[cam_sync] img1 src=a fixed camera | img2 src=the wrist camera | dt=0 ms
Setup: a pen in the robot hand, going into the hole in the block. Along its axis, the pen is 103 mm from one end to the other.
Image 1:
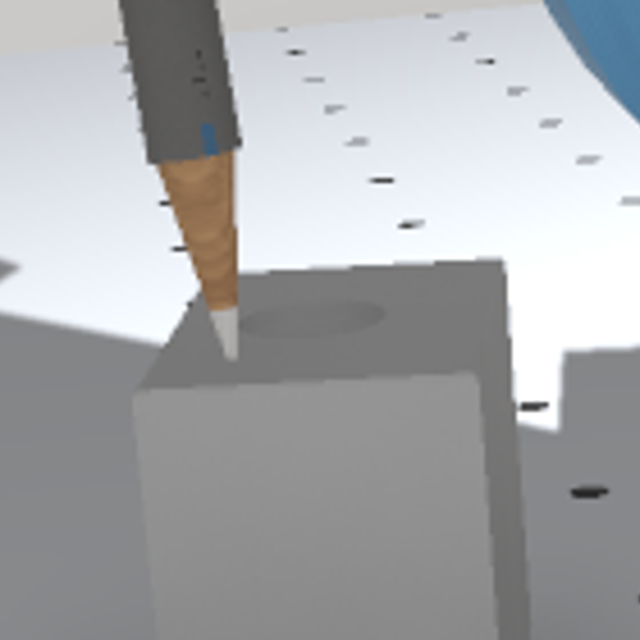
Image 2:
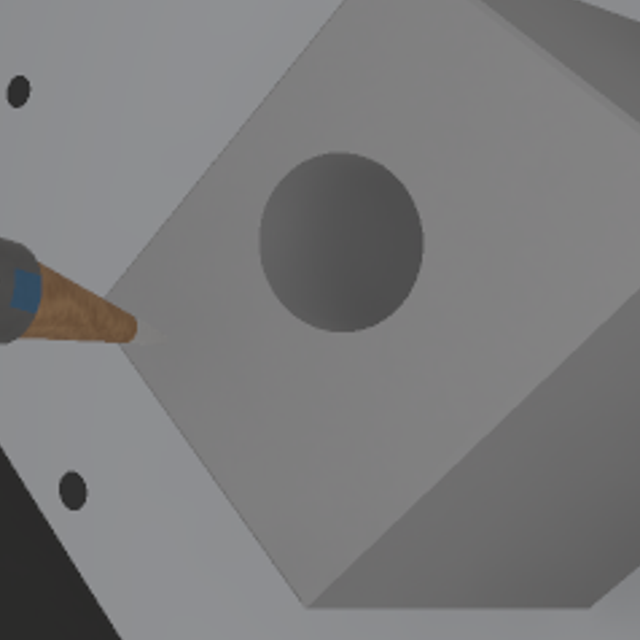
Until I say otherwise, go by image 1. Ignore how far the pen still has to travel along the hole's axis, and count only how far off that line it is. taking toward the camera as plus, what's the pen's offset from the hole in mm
+15.9 mm
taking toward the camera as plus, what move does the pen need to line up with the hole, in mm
-15.9 mm
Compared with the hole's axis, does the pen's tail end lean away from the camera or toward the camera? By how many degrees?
5° away
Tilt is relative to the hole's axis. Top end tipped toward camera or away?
away
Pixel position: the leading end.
(232, 358)
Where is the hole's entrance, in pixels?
(312, 319)
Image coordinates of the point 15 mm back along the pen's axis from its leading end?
(202, 191)
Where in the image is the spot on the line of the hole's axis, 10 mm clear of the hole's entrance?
(303, 214)
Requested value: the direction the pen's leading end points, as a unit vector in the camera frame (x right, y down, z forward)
[0.16, 0.97, 0.18]
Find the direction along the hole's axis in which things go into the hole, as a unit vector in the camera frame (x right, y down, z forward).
[0.07, 0.96, 0.25]
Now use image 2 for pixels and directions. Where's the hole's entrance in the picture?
(336, 241)
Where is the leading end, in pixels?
(163, 339)
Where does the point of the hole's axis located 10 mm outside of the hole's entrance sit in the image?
(251, 225)
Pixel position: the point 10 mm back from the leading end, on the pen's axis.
(79, 314)
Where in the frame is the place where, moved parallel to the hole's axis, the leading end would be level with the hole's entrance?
(173, 340)
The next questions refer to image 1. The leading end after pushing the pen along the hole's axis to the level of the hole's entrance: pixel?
(233, 371)
